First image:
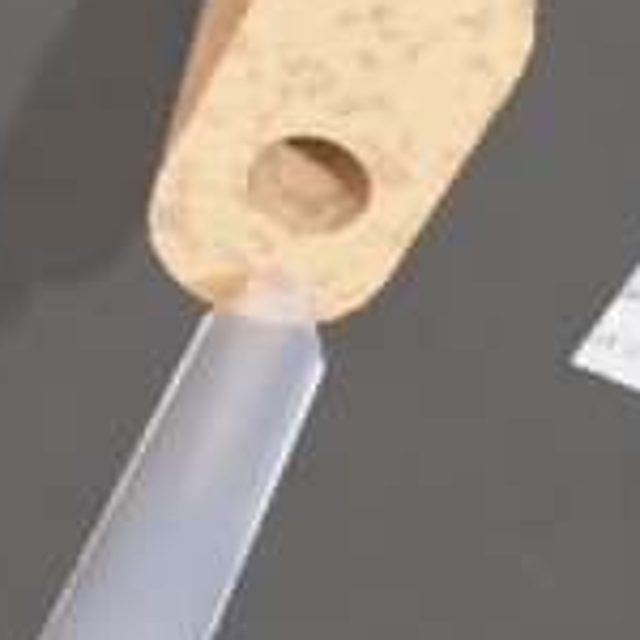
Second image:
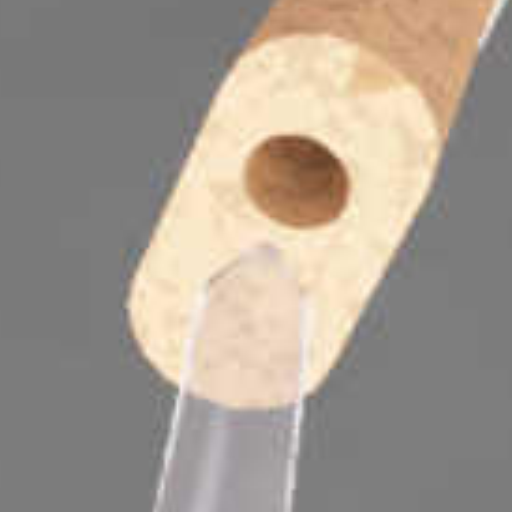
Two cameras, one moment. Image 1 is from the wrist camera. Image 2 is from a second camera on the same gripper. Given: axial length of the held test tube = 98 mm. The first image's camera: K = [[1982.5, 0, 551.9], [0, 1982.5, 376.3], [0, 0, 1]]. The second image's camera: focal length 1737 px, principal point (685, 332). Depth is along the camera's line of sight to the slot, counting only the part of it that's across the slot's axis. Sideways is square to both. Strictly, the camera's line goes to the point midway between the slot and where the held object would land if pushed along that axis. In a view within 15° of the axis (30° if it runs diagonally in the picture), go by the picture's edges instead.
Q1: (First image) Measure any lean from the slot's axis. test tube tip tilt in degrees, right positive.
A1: 9.3
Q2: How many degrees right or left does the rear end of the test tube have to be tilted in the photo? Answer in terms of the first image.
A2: 9.3° right.
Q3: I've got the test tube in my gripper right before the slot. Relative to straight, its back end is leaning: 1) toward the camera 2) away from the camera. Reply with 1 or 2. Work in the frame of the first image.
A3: 1
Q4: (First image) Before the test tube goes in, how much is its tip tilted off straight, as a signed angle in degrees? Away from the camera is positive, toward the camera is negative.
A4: +2.9°
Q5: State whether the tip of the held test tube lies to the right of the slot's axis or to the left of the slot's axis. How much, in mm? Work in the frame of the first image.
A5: left, 0.2 mm
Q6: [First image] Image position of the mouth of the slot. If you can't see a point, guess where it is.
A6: (309, 186)
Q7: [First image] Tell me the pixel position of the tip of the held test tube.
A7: (290, 288)
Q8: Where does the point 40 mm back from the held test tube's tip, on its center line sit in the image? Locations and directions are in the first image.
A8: (161, 565)
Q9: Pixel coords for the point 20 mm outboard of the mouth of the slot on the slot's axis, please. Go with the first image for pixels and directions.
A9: (288, 311)
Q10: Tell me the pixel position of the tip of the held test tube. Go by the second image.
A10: (263, 252)
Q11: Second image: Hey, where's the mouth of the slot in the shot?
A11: (296, 182)
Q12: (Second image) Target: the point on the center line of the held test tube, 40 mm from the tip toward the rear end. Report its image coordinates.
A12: (225, 498)
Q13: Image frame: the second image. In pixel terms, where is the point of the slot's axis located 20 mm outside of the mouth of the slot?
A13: (254, 267)
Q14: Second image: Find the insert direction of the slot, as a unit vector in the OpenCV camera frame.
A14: [0.04, -0.54, 0.84]
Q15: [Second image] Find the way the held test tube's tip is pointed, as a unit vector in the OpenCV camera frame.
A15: [-0.10, -0.60, 0.79]
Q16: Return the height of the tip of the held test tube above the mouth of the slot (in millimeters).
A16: 16.6 mm
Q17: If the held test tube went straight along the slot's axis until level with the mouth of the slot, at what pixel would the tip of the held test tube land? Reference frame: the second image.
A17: (298, 182)
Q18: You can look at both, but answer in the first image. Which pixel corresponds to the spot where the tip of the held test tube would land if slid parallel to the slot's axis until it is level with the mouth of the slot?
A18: (307, 186)
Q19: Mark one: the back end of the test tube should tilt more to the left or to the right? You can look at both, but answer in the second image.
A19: left
